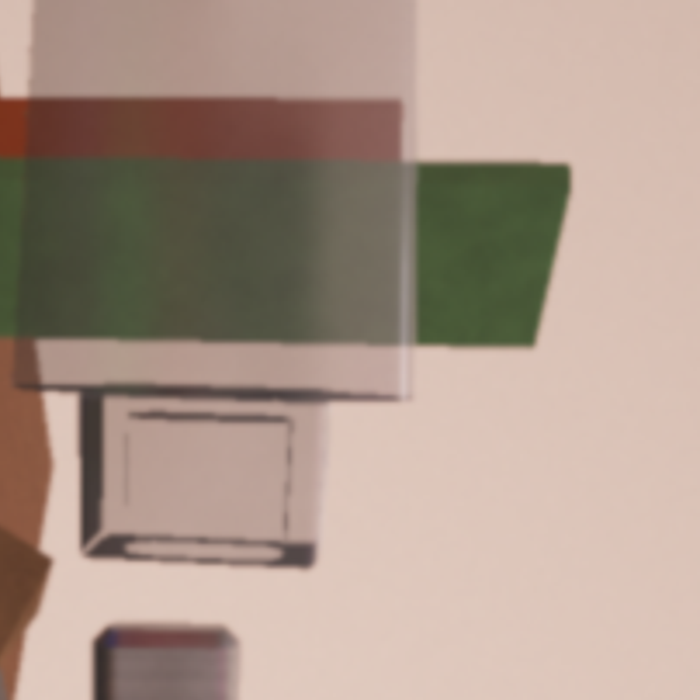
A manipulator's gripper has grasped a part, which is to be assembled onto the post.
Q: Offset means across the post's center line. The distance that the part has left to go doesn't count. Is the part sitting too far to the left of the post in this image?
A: No

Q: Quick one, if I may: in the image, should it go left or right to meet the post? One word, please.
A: left

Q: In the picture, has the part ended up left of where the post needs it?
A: No

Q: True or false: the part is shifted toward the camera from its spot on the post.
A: False
